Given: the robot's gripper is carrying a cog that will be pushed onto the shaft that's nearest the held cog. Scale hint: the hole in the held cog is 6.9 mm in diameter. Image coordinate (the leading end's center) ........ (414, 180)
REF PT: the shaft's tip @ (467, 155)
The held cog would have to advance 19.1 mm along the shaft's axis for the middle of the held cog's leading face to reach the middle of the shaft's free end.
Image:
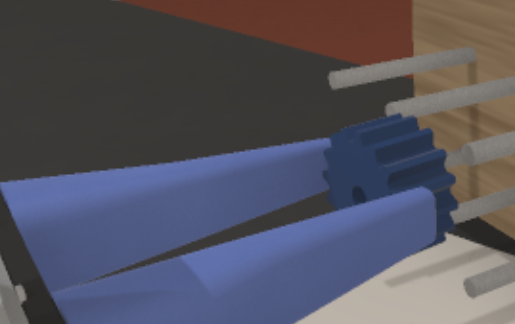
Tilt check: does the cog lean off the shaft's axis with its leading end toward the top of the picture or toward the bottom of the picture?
up
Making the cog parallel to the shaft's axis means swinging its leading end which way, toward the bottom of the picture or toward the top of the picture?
down
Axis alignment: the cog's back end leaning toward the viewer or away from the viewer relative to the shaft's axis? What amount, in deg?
toward, 5°
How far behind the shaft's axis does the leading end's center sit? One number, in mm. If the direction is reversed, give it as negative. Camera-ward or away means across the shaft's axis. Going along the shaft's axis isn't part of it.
-2.1
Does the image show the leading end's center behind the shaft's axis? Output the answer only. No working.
no
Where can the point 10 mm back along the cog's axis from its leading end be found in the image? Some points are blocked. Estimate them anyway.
(383, 190)
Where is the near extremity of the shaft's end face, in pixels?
(473, 153)
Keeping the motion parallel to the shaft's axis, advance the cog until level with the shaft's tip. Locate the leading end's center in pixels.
(474, 163)
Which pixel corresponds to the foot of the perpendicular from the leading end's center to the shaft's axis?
(408, 171)
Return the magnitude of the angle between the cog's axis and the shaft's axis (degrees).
6°
